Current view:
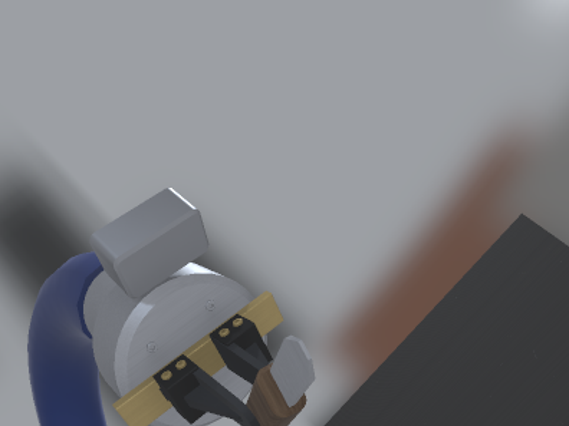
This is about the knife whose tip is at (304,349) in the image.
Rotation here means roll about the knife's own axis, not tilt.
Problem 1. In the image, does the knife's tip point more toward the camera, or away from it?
Toward
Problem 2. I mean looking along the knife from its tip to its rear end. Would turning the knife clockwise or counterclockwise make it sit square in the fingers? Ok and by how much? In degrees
Counterclockwise, 13°
